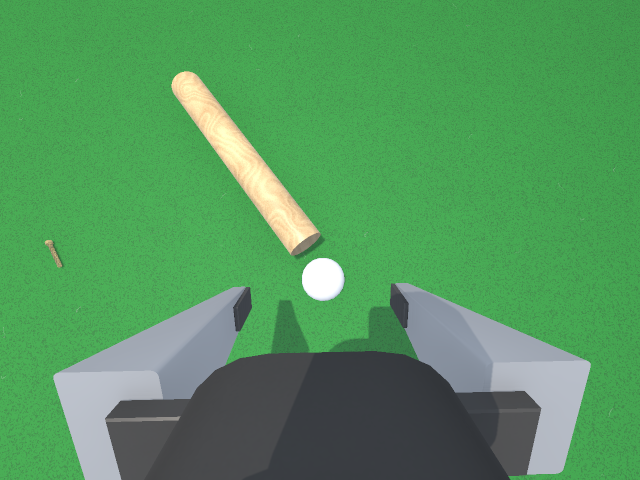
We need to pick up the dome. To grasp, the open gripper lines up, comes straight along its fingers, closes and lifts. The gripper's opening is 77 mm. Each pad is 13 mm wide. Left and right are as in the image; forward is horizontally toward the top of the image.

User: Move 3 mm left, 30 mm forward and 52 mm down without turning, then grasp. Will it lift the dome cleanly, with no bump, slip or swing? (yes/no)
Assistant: no

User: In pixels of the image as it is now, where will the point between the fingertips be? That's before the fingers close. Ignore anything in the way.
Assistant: [317, 261]
